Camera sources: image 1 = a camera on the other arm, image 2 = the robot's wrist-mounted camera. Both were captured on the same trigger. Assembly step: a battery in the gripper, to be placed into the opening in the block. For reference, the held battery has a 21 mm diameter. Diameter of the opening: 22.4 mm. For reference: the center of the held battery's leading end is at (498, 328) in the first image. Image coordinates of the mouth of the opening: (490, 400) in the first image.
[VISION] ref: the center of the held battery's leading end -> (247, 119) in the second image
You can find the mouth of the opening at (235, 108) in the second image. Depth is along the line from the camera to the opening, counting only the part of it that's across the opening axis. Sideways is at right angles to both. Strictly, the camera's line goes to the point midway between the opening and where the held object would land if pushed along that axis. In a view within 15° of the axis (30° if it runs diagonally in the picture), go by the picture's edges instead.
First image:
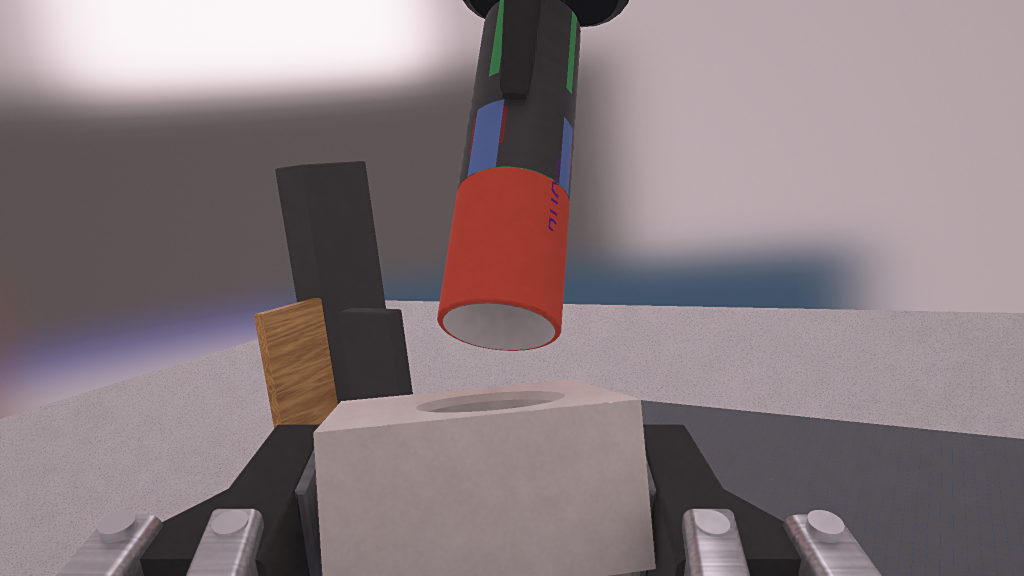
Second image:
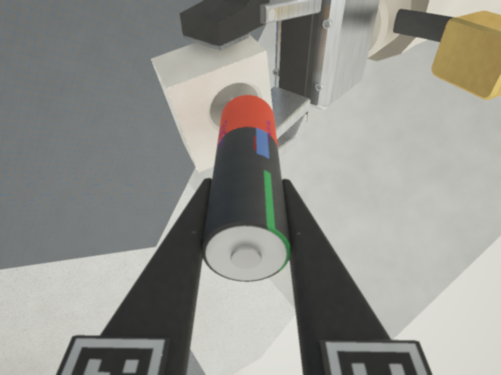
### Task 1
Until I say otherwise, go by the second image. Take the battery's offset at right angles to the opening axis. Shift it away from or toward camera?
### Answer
Away
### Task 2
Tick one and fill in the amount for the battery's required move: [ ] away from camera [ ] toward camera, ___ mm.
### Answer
Away from camera, 2.0 mm
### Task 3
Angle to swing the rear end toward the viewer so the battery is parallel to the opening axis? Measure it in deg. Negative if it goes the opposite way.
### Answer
-21
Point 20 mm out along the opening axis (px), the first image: (481, 281)
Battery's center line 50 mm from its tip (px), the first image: (524, 102)
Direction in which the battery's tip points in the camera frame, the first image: [-0.09, 0.89, -0.45]
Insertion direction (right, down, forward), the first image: [0.08, 1.00, -0.05]
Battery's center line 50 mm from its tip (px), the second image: (246, 200)
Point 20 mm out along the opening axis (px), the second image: (256, 136)
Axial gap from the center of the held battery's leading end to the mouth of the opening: 11.9 mm
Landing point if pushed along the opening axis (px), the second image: (235, 104)
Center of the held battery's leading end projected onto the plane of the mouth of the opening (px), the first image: (504, 399)
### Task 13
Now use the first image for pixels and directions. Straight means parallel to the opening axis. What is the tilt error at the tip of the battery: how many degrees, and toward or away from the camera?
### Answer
24° toward the camera
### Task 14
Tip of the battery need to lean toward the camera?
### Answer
No
